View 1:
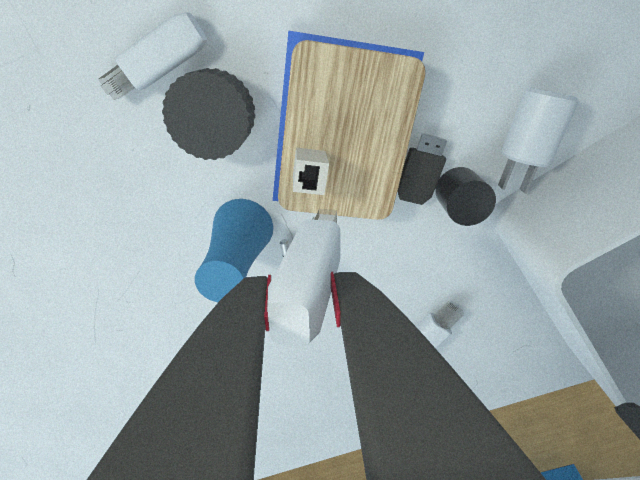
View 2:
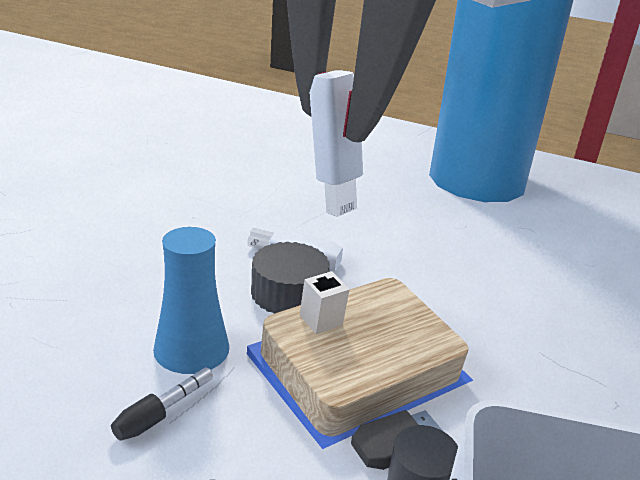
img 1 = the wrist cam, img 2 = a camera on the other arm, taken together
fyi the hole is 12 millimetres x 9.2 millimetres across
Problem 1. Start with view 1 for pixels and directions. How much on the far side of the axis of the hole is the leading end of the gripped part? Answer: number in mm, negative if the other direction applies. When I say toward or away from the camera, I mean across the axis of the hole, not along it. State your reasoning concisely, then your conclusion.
View 1: tip at (328, 223), hole at (310, 177)
View 2: tip at (341, 211), hole at (327, 284)
Let g be the gap along the axis, d the offset away from view 1's camera, and s the offset to the right in view 1
s ≈ 3.8 mm
In view 1 it looks 17.3 mm out along the axis: 0.32 g + 0.95 d - 0.03 s = 17.3
In view 2 it looks 31.2 mm out along the axis: 0.78 g - 0.52 d - 0.34 s = 31.2
Solving: g = 44.0 mm, d = 3.5 mm
Answer: 3.5
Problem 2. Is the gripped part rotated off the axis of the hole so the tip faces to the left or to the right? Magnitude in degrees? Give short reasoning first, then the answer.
Tip at (328, 223)
50 mm back along its center line: (295, 307)
If it were straight, that would be at (345, 305)
The difference has a component of 49.3 px to the left
At about 3.84 px/mm, that's 49.3 / 3.84 = 12.8 mm
Its tail end leans asin(12.8 / 50) = 15° that way, so its tip points to the right
Answer: 15 degrees right
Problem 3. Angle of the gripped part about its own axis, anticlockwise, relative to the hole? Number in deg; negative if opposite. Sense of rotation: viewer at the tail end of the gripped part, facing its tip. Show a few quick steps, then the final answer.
Across its tip, its midline runs from (316, 222) to (340, 224)
Matched to the hole, that would run from (316, 220) to (339, 225)
So it's rolled about 9° anticlockwise
Answer: 9
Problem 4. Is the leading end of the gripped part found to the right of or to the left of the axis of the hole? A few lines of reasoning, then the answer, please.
Tip at (328, 223), hole at (310, 177)
Gap along the axis ≈ 43.8 mm
Pushed straight in, it lands at (320, 183)
Its miss has a component of 8.2 px to the right
Scale that way ≈ 2.16 px/mm
Offset = 8.2 / 2.16 = 3.8 mm
Answer: Right
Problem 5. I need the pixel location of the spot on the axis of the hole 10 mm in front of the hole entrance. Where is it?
(311, 185)
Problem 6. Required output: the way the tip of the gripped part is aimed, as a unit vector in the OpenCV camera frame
[0.19, -0.48, 0.86]
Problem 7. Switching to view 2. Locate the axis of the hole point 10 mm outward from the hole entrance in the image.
(329, 267)
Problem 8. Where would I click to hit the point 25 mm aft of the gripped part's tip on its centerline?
(338, 154)
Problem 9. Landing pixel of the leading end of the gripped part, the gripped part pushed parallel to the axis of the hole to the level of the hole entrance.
(328, 291)
